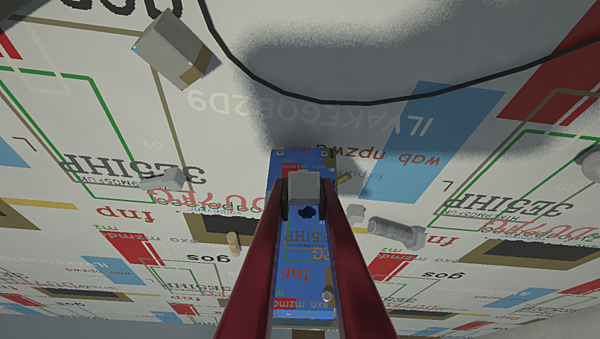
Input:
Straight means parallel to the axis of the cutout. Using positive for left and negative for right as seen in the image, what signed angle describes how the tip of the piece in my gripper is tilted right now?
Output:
4°
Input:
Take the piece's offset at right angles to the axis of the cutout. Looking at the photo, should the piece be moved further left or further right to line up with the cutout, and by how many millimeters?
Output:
Further right, 3.6 mm
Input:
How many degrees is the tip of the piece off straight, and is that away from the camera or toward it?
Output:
21°, away from the camera
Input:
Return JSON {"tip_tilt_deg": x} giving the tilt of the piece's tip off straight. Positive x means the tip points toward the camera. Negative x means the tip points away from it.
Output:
{"tip_tilt_deg": -21}
